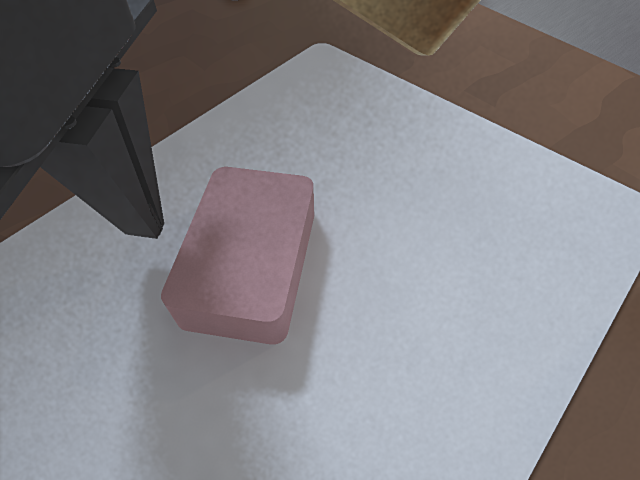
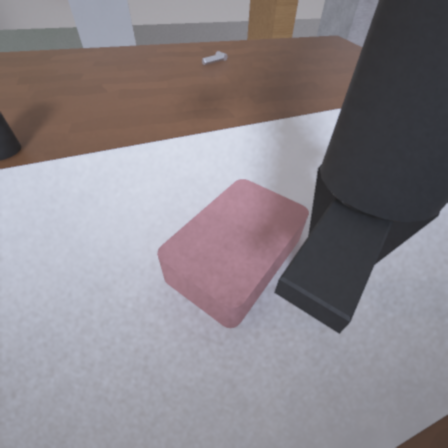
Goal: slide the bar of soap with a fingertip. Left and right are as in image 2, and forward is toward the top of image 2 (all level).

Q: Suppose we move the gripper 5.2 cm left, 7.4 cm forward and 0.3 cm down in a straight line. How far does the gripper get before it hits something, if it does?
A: About 1.6 cm
